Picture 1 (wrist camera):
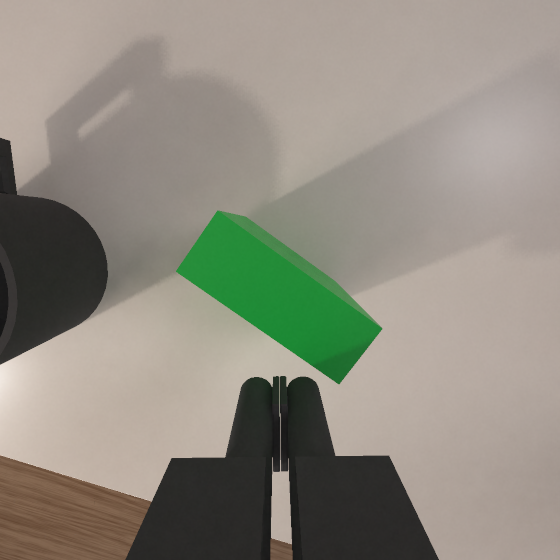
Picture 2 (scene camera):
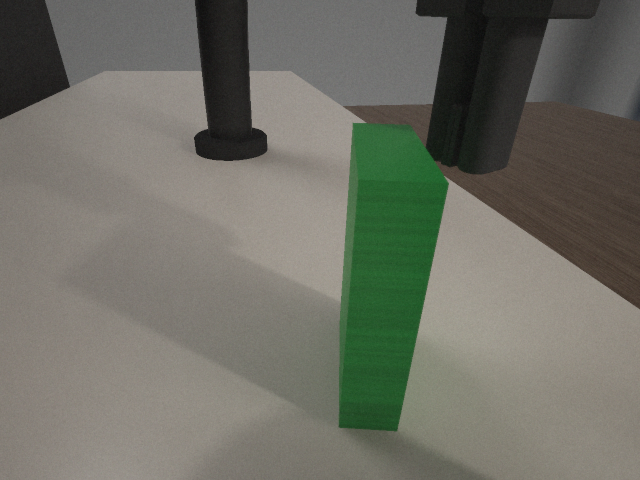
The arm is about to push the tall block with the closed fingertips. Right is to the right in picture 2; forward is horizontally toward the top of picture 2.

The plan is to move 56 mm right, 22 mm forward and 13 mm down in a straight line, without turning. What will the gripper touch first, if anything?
Nothing
